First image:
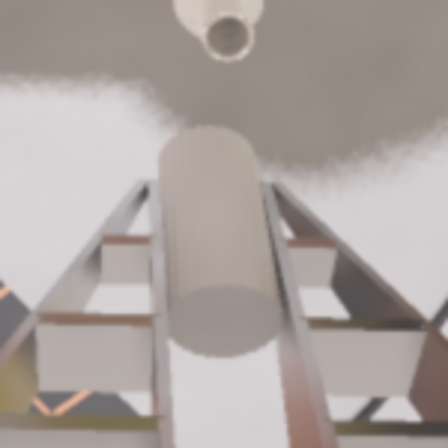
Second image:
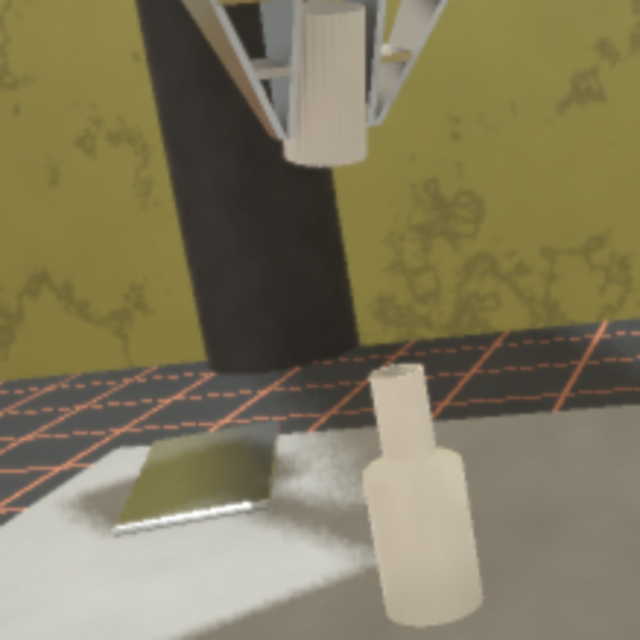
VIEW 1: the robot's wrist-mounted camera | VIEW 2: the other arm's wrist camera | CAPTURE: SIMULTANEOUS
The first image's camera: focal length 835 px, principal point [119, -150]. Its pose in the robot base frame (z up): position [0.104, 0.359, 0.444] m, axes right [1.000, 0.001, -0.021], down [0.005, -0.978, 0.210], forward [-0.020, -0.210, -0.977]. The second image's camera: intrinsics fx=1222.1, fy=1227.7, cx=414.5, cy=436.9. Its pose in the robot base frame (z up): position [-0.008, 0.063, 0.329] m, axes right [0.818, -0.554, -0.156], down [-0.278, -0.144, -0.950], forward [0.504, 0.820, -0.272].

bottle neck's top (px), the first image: [228, 36]
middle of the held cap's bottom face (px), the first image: [206, 161]
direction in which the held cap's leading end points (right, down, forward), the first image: [0.01, -0.46, 0.89]
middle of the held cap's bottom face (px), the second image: [325, 155]
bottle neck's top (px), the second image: [396, 370]
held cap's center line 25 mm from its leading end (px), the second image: [321, 23]
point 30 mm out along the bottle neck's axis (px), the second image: [372, 229]
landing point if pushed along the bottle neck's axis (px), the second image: [364, 381]
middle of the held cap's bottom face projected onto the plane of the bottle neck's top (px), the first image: [189, 40]
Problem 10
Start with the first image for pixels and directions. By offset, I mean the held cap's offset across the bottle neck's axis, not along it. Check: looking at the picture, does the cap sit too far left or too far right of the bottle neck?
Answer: Too far left
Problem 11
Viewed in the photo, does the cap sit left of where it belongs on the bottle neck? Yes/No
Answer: Yes
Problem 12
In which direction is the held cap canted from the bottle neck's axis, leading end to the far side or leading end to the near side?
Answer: near side
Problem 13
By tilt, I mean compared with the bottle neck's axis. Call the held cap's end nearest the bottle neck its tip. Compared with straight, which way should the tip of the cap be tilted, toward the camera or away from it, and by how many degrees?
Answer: Away from the camera, 15°
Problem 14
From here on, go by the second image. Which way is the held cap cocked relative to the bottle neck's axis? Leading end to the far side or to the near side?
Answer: far side
